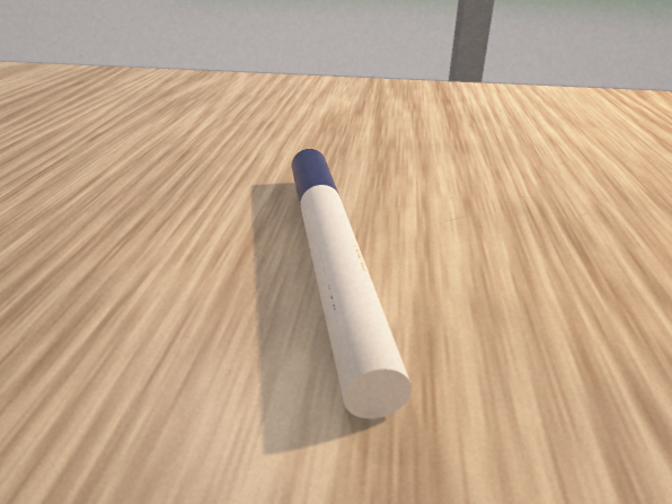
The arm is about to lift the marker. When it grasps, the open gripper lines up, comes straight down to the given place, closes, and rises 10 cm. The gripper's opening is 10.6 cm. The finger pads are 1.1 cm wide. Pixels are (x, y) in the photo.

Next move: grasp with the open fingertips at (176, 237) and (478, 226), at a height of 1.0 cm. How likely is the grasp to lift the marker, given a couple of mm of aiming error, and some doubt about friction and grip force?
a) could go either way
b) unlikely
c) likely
a
